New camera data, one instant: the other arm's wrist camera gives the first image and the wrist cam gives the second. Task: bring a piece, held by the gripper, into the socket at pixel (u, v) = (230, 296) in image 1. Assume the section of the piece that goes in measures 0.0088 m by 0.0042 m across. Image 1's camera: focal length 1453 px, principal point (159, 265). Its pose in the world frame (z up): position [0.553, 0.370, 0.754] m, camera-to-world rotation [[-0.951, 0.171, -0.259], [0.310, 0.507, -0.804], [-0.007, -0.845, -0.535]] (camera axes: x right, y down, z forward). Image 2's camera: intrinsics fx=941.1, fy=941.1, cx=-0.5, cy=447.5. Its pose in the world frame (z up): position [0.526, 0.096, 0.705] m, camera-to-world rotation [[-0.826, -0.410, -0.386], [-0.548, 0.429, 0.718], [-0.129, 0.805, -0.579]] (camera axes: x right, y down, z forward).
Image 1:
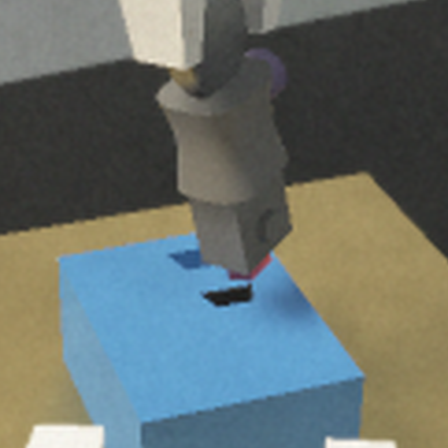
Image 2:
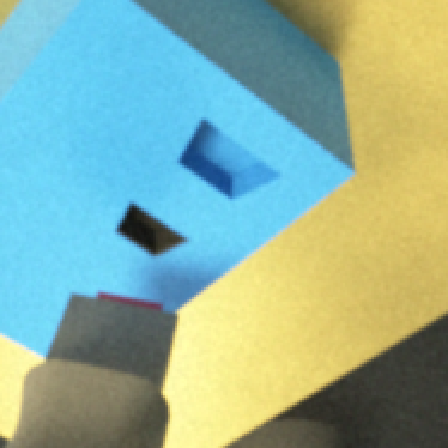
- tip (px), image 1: (252, 268)
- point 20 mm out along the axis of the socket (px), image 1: (232, 200)
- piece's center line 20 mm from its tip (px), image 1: (233, 174)
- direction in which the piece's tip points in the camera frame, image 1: [0.20, 0.79, 0.58]
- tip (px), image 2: (129, 309)
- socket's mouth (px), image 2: (147, 233)
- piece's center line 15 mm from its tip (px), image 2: (103, 384)
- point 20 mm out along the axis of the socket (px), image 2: (141, 344)
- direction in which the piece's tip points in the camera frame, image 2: [0.30, -0.71, 0.64]
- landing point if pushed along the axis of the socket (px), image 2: (132, 263)
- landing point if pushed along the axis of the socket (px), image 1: (251, 310)
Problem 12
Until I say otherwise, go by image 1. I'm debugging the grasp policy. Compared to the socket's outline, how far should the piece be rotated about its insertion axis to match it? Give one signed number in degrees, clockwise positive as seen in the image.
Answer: 34°
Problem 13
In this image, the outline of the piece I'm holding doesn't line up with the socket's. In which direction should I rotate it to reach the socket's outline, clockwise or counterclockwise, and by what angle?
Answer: Clockwise, 34°.
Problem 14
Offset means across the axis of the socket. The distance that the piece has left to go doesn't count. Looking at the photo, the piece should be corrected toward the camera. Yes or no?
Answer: No
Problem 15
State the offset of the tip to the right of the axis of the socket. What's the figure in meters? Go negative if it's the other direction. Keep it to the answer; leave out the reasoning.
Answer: 0.004
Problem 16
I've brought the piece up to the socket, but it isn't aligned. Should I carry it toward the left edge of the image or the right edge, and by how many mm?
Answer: The left edge, 4 mm
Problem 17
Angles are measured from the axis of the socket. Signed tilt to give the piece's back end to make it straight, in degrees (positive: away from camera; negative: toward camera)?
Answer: +5°
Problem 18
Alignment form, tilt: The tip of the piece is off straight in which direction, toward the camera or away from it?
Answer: The tip is off straight by 5° away from the camera.
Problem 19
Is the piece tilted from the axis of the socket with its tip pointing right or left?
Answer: right
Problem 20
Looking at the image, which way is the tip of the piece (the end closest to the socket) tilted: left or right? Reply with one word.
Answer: right
